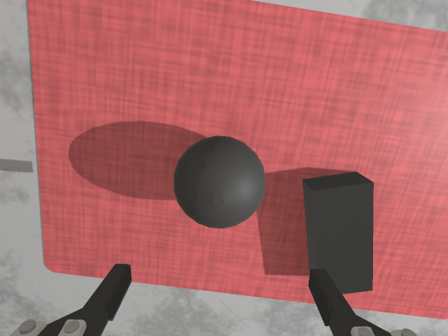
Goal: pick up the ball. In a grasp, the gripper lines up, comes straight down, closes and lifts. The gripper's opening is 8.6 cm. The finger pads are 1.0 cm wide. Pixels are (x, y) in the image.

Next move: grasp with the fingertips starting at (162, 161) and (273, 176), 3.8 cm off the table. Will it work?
Yes.
